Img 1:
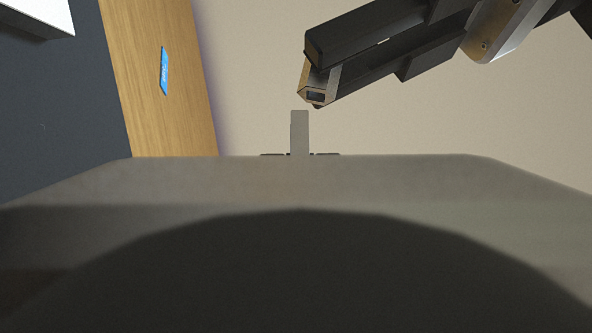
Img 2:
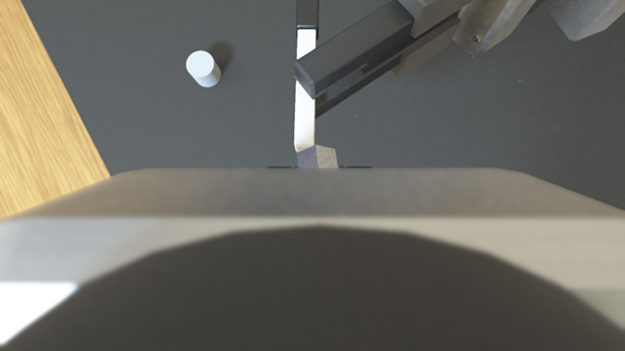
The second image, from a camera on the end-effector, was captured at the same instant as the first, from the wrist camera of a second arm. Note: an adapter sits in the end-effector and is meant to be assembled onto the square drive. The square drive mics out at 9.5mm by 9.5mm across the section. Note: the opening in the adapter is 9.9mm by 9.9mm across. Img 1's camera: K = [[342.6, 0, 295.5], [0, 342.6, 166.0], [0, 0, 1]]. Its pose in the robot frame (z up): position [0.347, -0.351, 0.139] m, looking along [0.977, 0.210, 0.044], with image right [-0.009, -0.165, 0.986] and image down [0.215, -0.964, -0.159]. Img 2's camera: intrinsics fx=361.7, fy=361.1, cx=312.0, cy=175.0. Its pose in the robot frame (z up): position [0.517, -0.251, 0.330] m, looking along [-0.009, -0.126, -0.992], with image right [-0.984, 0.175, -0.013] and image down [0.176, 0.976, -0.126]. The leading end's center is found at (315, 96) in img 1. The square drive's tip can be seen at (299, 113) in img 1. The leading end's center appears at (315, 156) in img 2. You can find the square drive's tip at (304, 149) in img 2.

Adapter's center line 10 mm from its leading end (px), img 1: (319, 79)
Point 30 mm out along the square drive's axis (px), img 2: (303, 209)
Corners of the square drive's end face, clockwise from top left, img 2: (296, 146), (312, 147), (312, 152), (297, 152)
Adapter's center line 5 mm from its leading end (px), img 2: (317, 165)
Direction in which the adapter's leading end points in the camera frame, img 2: [-0.10, -0.86, 0.50]
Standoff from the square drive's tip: 6.4 mm
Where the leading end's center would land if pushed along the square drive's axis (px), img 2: (316, 143)
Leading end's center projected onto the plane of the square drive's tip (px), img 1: (315, 107)
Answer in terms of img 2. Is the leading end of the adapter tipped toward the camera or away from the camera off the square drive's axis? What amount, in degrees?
Away, 14 degrees
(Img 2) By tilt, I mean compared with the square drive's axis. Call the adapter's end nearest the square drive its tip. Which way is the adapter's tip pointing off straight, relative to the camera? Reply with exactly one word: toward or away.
away
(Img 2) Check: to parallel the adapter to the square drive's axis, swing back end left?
Yes
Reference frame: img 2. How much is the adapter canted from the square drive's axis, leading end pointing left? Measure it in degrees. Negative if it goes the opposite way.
+7
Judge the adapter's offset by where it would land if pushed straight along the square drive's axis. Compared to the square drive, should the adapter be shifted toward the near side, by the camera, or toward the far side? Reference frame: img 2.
Toward the far side, 8.5 mm.
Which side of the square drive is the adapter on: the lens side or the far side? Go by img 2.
the lens side
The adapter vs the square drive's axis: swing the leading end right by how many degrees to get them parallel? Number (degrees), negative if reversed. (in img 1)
+13
